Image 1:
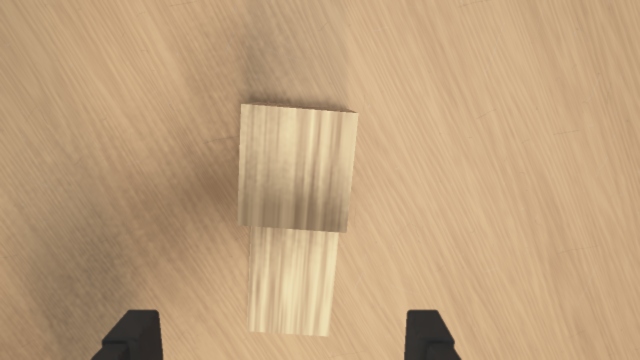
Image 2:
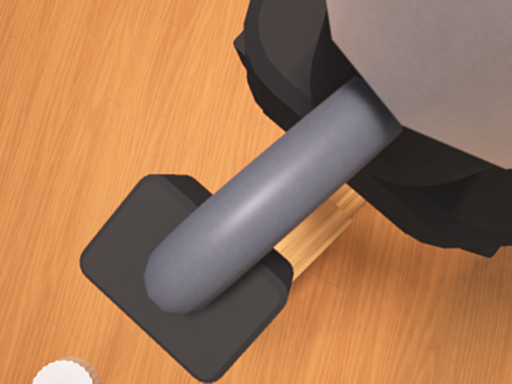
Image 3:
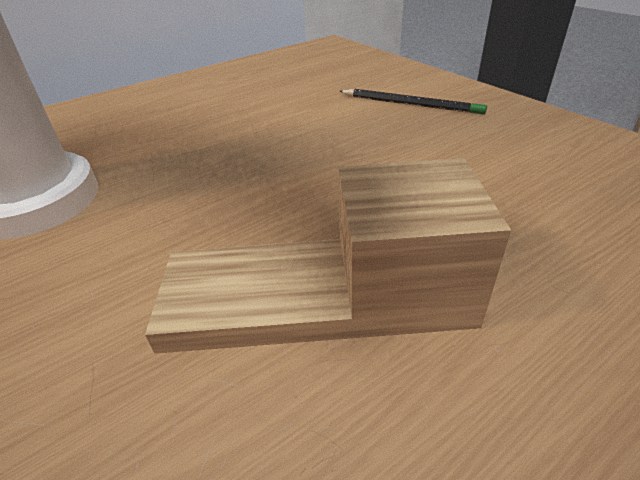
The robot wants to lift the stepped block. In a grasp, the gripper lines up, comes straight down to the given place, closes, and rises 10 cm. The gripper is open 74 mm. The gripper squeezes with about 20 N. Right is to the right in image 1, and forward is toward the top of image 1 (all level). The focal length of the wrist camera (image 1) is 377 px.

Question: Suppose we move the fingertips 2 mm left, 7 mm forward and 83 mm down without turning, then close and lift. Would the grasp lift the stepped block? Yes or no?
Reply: No

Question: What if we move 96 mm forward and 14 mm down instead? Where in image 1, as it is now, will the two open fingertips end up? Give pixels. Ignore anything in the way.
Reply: (150, 4) and (410, 6)

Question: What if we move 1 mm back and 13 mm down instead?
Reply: (177, 313) and (396, 313)

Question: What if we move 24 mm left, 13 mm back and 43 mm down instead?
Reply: (149, 300) and (324, 300)

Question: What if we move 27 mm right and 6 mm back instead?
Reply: (251, 352) and (490, 352)

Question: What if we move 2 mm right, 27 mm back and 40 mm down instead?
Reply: (210, 333) and (385, 333)
